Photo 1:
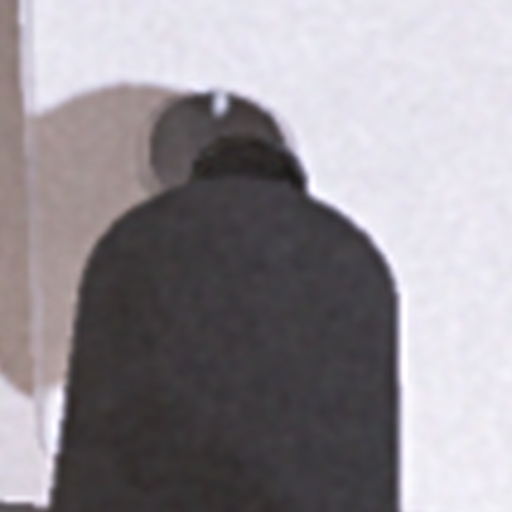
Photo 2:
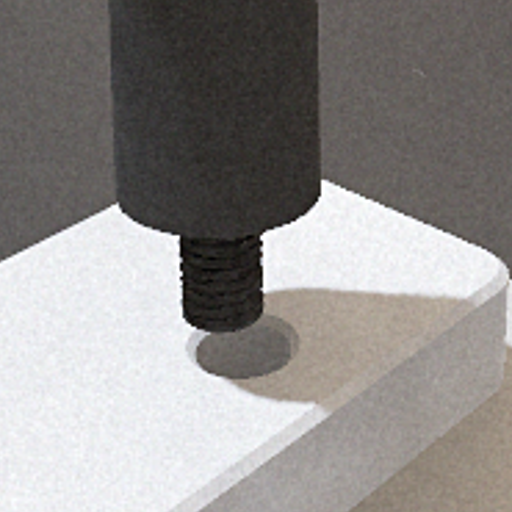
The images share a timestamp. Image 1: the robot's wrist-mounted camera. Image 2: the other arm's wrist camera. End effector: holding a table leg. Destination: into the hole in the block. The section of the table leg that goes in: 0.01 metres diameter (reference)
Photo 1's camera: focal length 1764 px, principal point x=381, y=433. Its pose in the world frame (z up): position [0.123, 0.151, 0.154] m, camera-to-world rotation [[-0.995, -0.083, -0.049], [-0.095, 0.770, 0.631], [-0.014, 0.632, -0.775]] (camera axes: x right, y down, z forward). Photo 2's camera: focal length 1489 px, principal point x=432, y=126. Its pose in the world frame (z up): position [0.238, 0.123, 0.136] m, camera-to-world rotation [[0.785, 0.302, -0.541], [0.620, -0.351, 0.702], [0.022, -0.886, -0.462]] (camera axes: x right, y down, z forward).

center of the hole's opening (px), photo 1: x=217, y=161
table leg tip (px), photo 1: x=249, y=183
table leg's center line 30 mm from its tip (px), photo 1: x=231, y=444
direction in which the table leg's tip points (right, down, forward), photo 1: [-0.01, -0.68, 0.73]
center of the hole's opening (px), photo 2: x=243, y=344
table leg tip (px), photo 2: x=222, y=312
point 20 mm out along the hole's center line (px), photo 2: x=236, y=200
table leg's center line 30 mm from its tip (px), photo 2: x=216, y=80
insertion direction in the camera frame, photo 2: [-0.02, 0.89, 0.46]
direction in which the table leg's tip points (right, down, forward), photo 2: [-0.03, 0.92, 0.40]
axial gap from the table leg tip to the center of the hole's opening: 3.5 mm
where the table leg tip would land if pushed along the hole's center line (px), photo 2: x=224, y=337
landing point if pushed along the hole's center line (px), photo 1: x=252, y=160
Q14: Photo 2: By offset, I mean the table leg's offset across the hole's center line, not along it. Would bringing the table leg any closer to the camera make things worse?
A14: No
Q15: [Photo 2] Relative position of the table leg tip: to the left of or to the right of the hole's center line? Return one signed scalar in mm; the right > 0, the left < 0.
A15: -2.2
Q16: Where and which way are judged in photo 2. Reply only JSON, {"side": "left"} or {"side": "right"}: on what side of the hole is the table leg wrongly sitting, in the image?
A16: {"side": "left"}
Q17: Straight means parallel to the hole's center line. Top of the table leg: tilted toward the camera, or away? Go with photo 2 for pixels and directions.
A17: Away
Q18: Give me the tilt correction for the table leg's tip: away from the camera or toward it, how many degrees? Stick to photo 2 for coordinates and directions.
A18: Away from the camera, 4°
